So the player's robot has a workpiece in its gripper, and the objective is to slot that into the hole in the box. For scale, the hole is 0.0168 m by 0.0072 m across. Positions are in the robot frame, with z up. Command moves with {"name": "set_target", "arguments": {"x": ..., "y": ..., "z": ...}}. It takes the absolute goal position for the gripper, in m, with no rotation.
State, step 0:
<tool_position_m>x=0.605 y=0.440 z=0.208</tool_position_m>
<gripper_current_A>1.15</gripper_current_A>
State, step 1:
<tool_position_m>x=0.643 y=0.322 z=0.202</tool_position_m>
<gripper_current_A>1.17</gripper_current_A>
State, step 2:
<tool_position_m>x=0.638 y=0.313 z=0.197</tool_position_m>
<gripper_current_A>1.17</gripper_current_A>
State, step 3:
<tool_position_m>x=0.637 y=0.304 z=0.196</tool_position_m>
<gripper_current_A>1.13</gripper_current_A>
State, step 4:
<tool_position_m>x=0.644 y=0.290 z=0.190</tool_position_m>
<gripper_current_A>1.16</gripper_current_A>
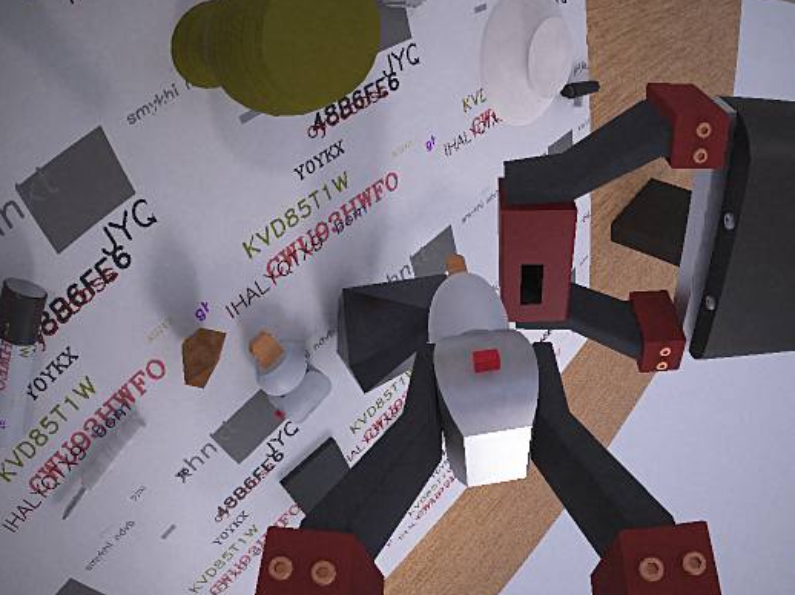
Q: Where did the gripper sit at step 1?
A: x=0.643 y=0.322 z=0.202

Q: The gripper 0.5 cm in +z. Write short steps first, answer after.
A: Now at x=0.644 y=0.290 z=0.190
Move by x=0.000 y=0.000 z=0.005
x: 0.644 + 0.000 = 0.644
y: 0.290 + 0.000 = 0.290
z: 0.190 + 0.005 = 0.195
So: {"name": "set_target", "arguments": {"x": 0.644, "y": 0.290, "z": 0.195}}
